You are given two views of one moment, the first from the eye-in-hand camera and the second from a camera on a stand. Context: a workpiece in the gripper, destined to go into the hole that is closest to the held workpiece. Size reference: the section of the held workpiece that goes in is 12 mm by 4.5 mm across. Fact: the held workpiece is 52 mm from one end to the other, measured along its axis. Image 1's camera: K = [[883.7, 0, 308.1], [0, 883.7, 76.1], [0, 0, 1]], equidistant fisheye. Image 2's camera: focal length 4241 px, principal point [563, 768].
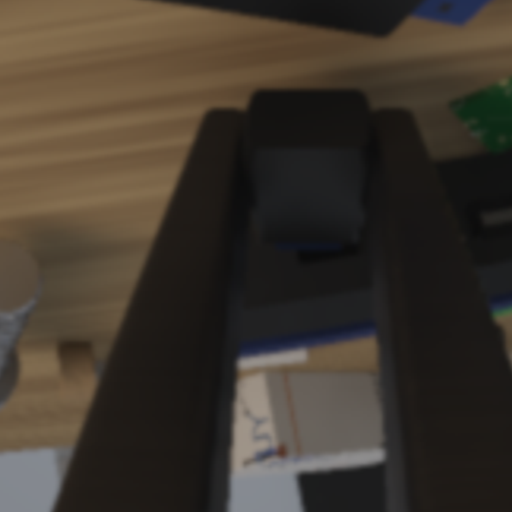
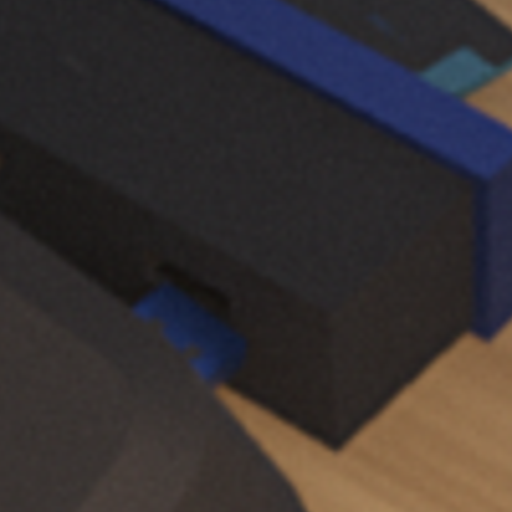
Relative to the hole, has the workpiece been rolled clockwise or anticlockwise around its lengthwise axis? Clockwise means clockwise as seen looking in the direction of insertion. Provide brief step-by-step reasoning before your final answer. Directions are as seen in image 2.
Across its tip, its midline runs from [163, 292] to [246, 353]
Matched to the hole, that would run from [163, 299] to [247, 346]
So it's rolled about 10° clockwise
Final answer: Clockwise
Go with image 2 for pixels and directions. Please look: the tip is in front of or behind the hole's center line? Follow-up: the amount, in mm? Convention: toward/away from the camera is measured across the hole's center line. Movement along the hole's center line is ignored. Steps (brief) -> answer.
Image 2: tip at [205, 322], hole at [187, 287]
Image 1: tip at [308, 238], hole at [330, 246]
Let g be the gap along the axis, d the offset away from image 2's camera, and s the offset downward in image 2
s ≈ 4.2 mm
In image 2 it looks 1.1 mm out along the axis: 0.86 g + 0.5 d = 1.1
In image 1 it looks 1.1 mm out along the axis: 0.33 g + 0.9 d + 0.27 s = 1.1
Solving: g = 1.7 mm, d = -0.6 mm
Final answer: 0.6 mm in front
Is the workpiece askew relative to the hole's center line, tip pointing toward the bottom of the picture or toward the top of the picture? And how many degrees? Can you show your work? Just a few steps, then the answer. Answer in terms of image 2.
Tip at [205, 322]
10 mm back along its center line: [147, 373]
If it were straight, that would be at [146, 375]
The difference has a component of 0.3 px toward the top of the picture
At about 9.17 px/mm, that's 0.3 / 9.17 = 0.0 mm
Its tail end leans asin(0.0 / 10) = 0° that way
Final answer: 0 deg
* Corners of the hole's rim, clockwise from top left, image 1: [294, 239], [360, 228], [366, 253], [299, 265]
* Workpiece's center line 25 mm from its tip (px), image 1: [308, 190]
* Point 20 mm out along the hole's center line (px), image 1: [334, 206]
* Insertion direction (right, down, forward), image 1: [-0.01, 0.50, 0.86]
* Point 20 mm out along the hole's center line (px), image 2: [68, 392]
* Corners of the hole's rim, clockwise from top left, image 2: [143, 246], [230, 297], [232, 329], [146, 278]
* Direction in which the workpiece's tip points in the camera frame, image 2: [0.59, -0.61, 0.52]
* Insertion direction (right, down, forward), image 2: [0.61, -0.63, 0.49]
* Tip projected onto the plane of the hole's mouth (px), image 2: [214, 314]
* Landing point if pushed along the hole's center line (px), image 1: [308, 241]
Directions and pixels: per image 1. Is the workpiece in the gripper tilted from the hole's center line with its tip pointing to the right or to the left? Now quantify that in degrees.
1 deg right
